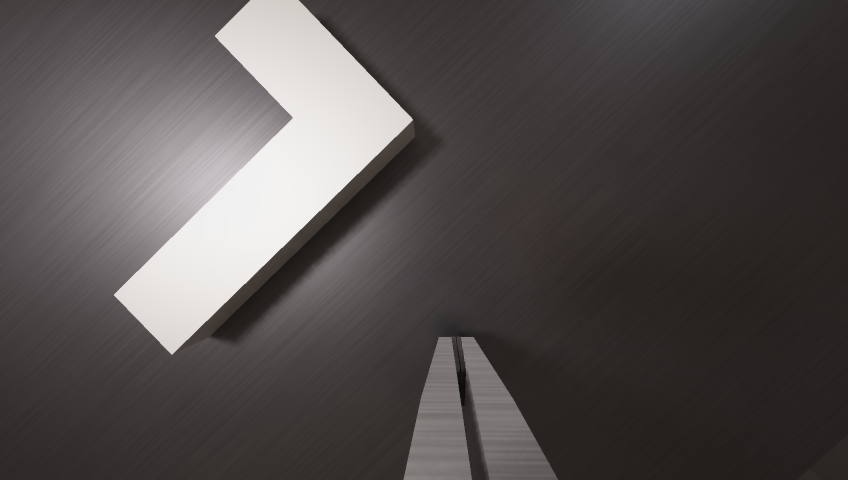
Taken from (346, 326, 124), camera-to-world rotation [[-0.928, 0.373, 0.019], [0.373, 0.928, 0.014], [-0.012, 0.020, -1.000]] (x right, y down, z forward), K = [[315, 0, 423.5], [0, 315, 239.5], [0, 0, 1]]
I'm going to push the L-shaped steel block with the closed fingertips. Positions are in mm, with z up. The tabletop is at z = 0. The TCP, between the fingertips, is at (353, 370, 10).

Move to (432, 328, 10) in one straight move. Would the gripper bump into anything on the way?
Yes
